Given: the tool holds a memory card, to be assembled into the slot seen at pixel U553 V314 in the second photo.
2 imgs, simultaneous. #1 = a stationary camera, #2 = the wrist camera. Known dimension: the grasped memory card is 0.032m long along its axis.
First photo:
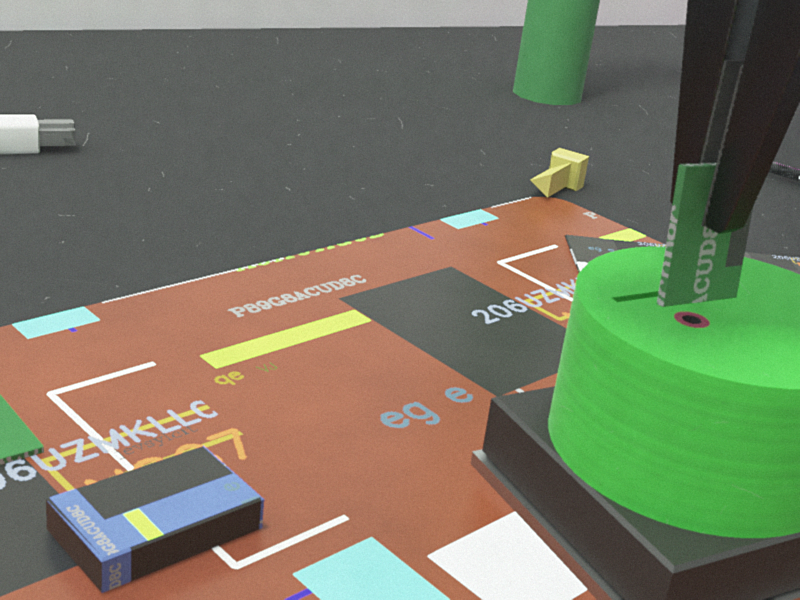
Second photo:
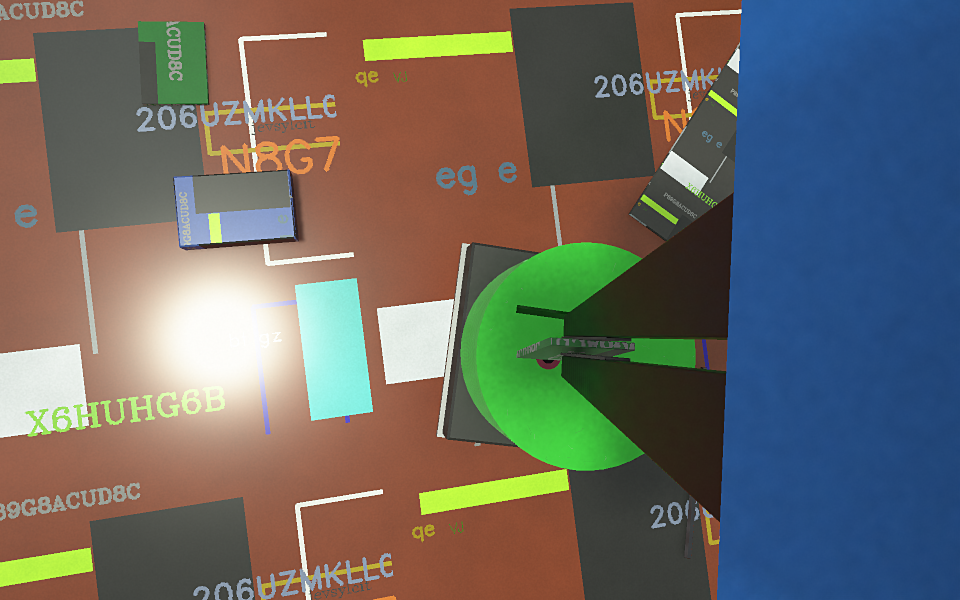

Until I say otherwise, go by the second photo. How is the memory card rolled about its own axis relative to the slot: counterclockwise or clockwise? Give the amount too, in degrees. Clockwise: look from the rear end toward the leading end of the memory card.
Counterclockwise, 4°

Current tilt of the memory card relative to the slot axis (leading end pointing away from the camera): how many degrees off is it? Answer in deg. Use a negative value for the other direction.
-4

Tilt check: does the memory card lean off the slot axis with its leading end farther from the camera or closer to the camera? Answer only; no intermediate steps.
Closer

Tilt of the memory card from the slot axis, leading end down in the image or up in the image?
Down

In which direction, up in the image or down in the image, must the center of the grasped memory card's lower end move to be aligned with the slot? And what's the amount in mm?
Up, 13.5 mm

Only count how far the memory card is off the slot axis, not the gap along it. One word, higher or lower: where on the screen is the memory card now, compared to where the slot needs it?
lower

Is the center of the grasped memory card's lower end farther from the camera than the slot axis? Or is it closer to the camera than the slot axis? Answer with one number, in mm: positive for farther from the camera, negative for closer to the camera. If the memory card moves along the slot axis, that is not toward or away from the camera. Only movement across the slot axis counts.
-1.4

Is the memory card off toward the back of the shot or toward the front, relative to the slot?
Toward the front

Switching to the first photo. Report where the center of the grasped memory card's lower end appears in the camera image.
[697, 301]

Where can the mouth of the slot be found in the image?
[654, 294]

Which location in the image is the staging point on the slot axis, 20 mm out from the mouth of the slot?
[672, 217]

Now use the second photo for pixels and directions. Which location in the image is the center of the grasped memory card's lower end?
[553, 356]

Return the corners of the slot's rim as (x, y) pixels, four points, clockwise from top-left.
[517, 304], [590, 315], [589, 323], [516, 312]

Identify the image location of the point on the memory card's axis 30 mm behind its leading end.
[590, 344]

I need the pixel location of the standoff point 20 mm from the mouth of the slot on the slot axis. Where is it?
[572, 311]

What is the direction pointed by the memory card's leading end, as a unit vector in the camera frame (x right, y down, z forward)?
[-0.22, 0.17, 0.96]

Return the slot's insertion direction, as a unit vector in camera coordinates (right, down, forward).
[-0.15, 0.04, 0.99]

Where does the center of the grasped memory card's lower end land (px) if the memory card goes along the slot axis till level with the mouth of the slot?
[549, 356]

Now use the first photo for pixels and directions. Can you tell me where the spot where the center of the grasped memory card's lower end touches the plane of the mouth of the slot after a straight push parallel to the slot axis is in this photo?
[692, 319]
